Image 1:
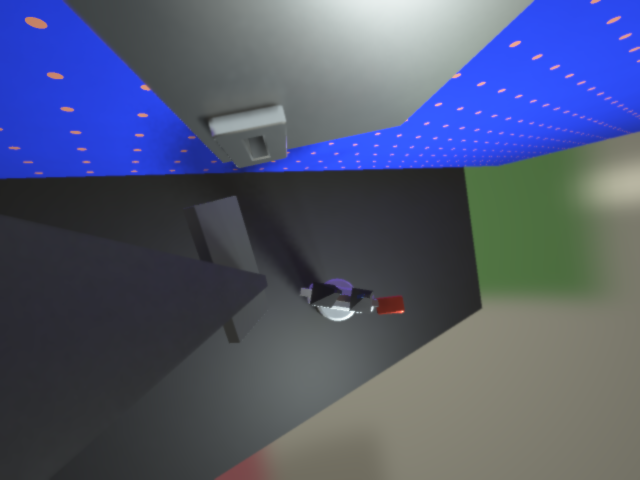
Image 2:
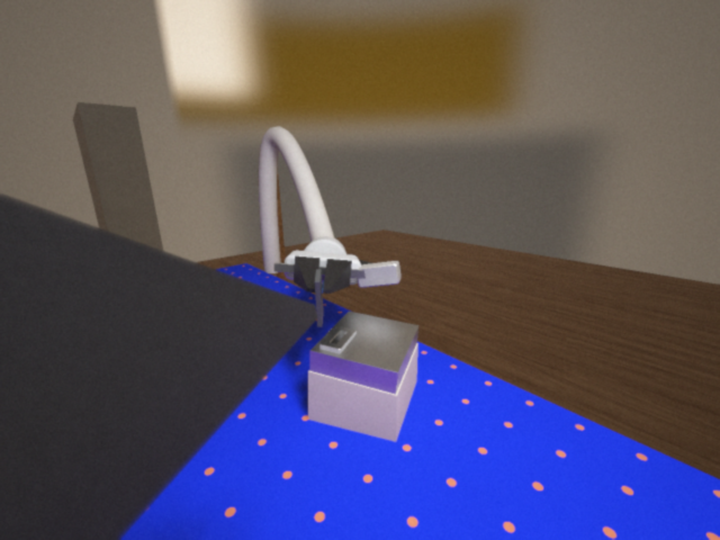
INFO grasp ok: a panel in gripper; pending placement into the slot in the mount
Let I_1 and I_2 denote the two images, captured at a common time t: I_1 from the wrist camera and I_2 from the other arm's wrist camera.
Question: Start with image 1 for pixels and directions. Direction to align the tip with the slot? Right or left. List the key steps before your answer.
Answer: Tip at (211, 201), slot at (257, 149)
Gap along the axis ≈ 13.9 mm
Pushed straight in, it lands at (201, 161)
Its miss has a component of 57.8 px left
Scale that way ≈ 3.0 px/mm
Offset = 57.8 / 3.0 = 19.3 mm
Answer: right
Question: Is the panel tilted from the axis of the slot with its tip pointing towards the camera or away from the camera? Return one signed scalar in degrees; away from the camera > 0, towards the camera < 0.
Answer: -9
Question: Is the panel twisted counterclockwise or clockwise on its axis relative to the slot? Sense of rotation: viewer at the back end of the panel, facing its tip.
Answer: counterclockwise
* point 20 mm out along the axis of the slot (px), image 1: (271, 205)
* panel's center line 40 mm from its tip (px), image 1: (245, 305)
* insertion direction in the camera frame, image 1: [-0.23, -0.97, -0.07]
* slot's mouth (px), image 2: (338, 336)
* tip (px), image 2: (320, 319)
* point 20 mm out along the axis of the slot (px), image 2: (339, 317)
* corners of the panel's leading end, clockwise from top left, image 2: (318, 312), (323, 312), (322, 326), (317, 327)
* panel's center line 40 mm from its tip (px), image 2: (318, 283)
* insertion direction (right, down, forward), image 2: [-0.05, 0.95, 0.31]
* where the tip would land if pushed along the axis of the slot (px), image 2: (320, 332)
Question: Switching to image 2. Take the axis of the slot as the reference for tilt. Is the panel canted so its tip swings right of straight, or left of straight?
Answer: Right
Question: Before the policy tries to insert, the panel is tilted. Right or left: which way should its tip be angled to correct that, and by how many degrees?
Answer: Left, 3 degrees
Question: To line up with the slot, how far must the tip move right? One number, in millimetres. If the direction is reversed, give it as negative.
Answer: 17.7
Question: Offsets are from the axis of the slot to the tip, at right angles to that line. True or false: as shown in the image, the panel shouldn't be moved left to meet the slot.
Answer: True
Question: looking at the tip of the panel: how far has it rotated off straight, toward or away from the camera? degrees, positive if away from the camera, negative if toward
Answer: +9°
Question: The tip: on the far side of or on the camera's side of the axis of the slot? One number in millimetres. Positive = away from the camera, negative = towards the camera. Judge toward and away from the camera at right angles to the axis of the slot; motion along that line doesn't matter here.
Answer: 8.0
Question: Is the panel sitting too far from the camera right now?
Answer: Yes
